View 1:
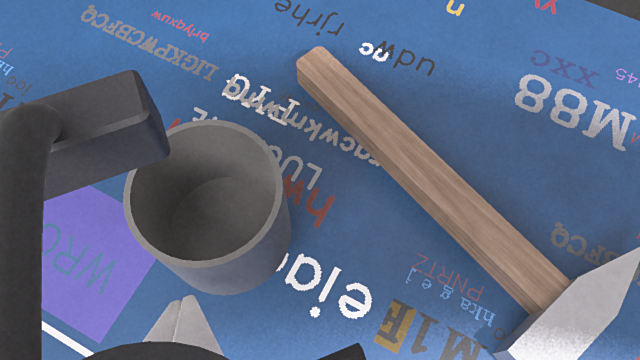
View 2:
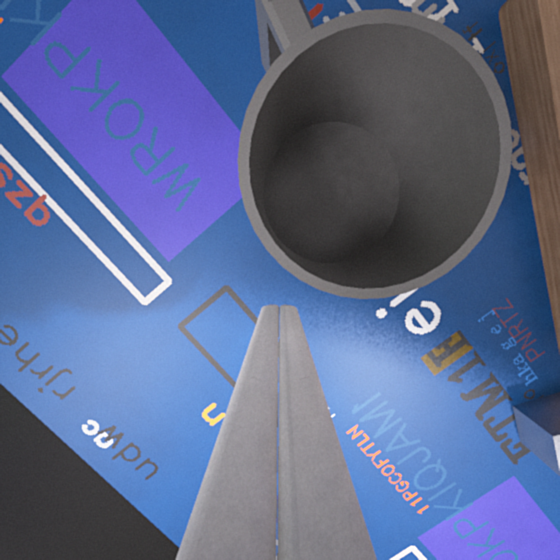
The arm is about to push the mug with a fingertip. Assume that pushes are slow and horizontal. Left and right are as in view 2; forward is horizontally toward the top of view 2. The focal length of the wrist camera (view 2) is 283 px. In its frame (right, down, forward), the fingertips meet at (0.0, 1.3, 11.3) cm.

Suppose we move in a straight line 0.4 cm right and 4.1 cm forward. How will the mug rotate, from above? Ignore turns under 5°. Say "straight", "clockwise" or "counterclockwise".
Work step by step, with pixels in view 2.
The push goes from (279, 313) to (289, 208).
In view 2, it goes mostly up.
The center of mass is at (336, 176). Projected to the push's height, it's at (352, 161).
The push's line passes left of the center of mass.
Pushing up, left of the center of mass, turns it clockwise.
Answer: clockwise

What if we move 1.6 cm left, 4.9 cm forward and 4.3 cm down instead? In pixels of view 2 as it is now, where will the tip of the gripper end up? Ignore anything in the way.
(249, 199)

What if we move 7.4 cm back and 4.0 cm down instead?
(279, 415)
